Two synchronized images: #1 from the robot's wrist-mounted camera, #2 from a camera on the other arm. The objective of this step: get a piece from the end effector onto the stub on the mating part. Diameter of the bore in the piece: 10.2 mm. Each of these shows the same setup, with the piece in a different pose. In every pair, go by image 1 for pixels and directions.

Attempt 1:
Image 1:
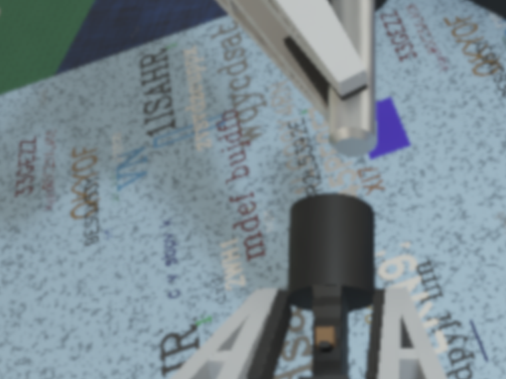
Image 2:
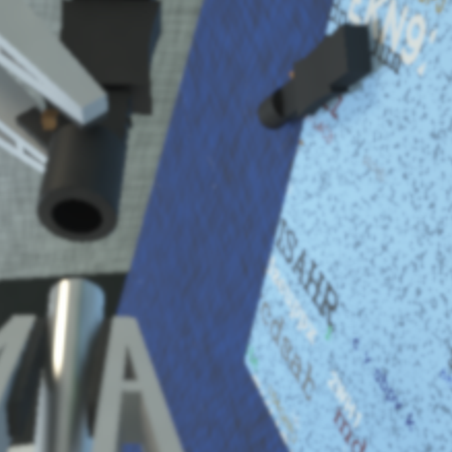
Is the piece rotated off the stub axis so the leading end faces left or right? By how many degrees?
Left, 1°
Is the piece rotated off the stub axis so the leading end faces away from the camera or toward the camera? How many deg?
Toward, 4°
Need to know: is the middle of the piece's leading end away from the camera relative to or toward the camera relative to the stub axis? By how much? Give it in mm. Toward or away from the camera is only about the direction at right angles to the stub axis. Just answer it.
Toward, 0.4 mm
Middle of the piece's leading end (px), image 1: (332, 211)

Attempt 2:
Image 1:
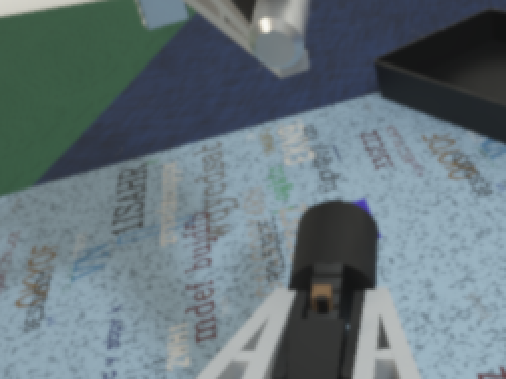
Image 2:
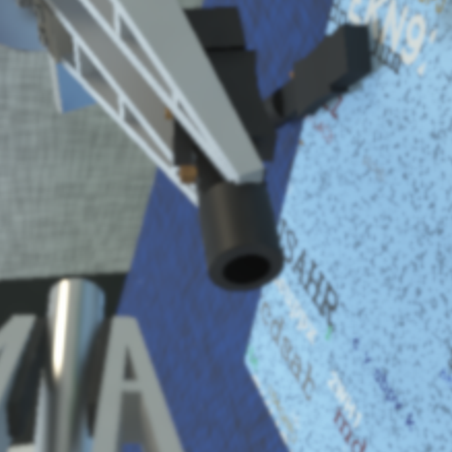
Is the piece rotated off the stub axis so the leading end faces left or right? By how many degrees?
Right, 1°
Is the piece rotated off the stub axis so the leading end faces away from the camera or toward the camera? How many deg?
Away, 5°
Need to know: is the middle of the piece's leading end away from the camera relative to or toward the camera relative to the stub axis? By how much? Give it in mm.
Away, 30.6 mm
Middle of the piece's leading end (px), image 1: (338, 230)

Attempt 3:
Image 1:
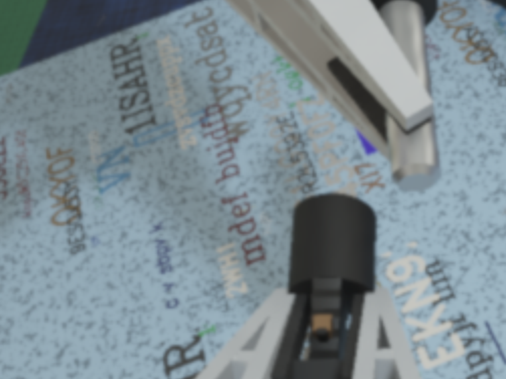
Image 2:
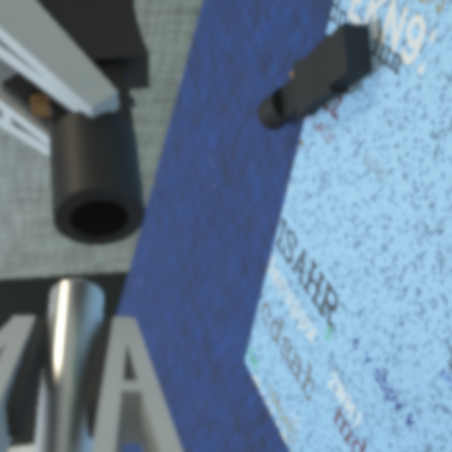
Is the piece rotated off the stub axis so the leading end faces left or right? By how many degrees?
Right, 4°
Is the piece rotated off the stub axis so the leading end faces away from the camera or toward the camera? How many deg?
Away, 6°
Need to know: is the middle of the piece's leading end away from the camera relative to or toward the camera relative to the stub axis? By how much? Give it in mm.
Away, 5.1 mm
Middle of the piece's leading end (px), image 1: (335, 215)

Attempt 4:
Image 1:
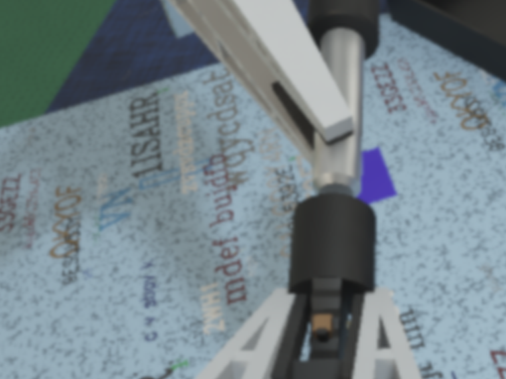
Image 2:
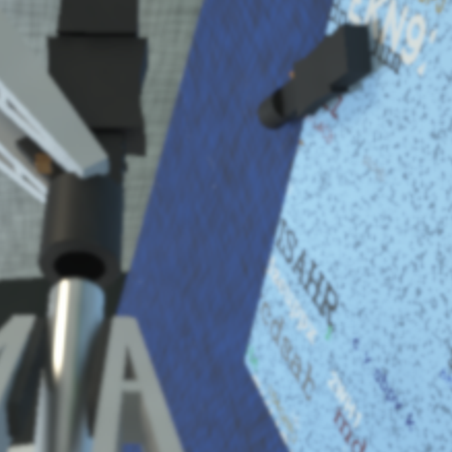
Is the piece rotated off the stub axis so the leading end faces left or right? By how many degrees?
0°
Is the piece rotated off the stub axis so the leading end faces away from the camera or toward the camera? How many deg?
0°
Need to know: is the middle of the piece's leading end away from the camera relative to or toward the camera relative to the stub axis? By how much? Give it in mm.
0.0 mm
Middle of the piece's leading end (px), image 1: (335, 215)
